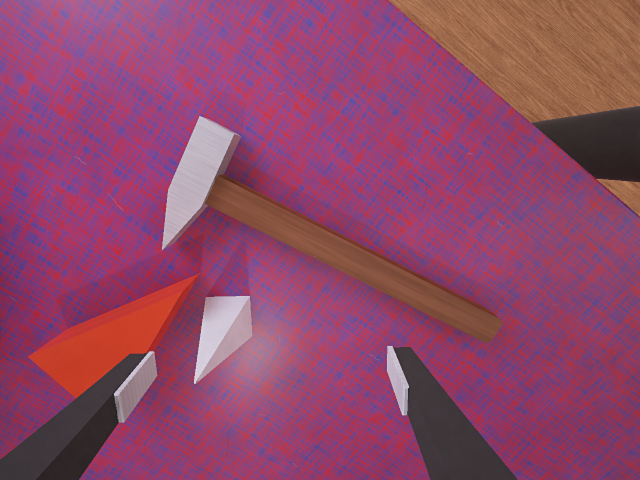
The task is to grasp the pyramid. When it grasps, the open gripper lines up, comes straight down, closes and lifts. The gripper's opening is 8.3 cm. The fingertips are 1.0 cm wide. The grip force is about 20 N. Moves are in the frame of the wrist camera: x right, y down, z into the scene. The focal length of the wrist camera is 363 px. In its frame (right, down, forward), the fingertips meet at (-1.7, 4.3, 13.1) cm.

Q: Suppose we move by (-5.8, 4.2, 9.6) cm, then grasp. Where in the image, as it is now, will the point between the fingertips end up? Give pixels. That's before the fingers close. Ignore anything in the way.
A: (200, 376)

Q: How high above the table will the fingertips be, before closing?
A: 6.7 cm

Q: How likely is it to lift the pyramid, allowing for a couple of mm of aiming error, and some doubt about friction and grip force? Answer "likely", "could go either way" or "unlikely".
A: could go either way
